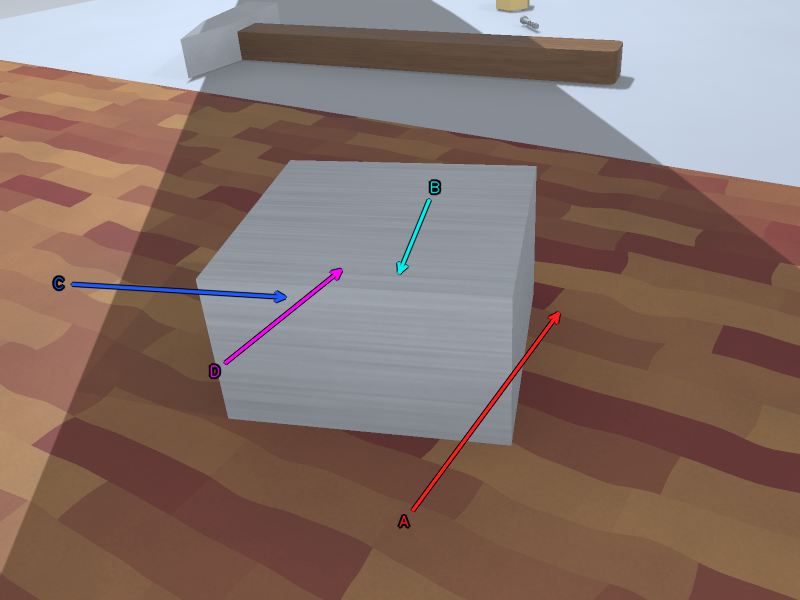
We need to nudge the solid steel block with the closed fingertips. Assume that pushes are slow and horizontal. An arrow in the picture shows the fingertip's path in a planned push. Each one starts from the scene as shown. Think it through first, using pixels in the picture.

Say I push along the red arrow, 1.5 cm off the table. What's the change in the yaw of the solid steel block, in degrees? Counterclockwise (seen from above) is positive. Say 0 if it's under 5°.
Center of mass: (388, 287)
Path: (413, 510) to (558, 313)
Looking along the push, its line passes 4.0 cm right of the center of mass.
Pushing on the right turns it counterclockwise.
Answer: 40

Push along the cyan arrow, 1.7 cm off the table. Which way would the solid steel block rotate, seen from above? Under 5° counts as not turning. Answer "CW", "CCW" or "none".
Center of mass: (388, 287)
Path: (429, 200) to (399, 272)
The line of the push goes through the center of mass.
That leaves almost no lever to turn it.
Answer: none

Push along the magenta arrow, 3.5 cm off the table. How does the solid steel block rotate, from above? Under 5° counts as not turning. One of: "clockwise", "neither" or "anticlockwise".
Center of mass: (388, 287)
Path: (225, 362) to (340, 270)
The line of the push goes through the center of mass.
That leaves almost no lever to turn it.
Answer: neither
